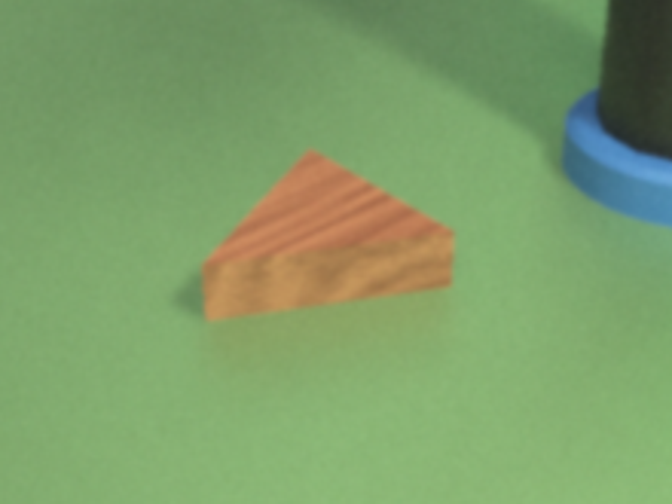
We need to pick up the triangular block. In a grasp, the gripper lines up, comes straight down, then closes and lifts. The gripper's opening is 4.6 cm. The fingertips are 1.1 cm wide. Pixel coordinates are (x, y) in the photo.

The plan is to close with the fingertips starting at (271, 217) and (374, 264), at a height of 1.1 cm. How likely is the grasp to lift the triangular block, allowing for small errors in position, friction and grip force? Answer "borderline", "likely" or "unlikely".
unlikely
